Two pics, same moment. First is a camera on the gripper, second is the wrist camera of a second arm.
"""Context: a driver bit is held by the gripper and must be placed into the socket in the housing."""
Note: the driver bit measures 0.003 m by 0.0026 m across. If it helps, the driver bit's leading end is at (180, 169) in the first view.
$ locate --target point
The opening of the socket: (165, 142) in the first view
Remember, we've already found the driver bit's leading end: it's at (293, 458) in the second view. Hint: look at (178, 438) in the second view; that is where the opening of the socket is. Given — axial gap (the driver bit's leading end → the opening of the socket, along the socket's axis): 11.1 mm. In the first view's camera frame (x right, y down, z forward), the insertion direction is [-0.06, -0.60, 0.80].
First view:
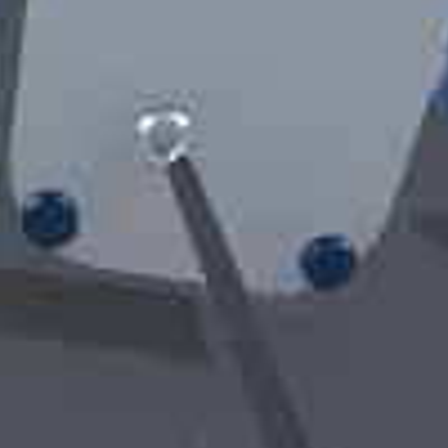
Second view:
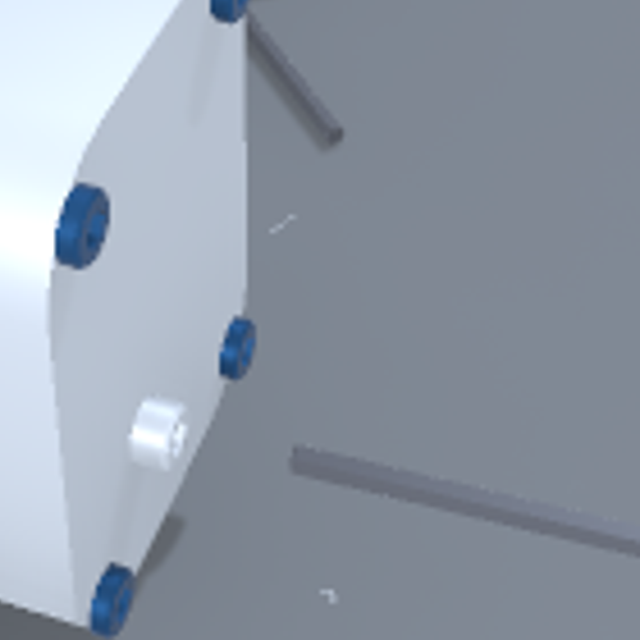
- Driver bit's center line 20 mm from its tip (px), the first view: (215, 258)
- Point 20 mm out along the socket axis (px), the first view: (182, 216)
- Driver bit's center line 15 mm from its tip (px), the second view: (455, 497)
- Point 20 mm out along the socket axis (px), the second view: (385, 497)
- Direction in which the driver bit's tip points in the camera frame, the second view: [-0.95, -0.17, 0.27]
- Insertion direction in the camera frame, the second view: [-0.93, -0.20, 0.31]
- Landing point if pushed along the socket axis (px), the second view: (179, 426)
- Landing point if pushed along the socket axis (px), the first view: (170, 131)
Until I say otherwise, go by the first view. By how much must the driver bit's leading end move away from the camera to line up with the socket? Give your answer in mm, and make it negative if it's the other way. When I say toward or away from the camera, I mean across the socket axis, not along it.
1
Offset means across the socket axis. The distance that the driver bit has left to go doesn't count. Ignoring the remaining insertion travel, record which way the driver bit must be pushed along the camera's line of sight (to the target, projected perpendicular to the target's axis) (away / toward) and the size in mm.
Away, 1 mm
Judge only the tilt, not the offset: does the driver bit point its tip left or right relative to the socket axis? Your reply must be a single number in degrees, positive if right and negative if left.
-3
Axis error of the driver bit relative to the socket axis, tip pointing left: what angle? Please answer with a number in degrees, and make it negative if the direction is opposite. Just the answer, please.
3
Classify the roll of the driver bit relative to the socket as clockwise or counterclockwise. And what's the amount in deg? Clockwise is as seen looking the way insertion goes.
Unclear from this view: probably between 23 deg clockwise and 16 deg counterclockwise. I'd look again from closer, or from another side.
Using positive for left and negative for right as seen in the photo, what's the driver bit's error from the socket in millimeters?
-1 mm
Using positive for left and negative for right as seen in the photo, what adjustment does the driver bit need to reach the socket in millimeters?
+1 mm
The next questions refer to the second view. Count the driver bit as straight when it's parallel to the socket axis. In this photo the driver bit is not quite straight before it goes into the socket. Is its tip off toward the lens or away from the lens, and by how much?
Toward the lens, 2°
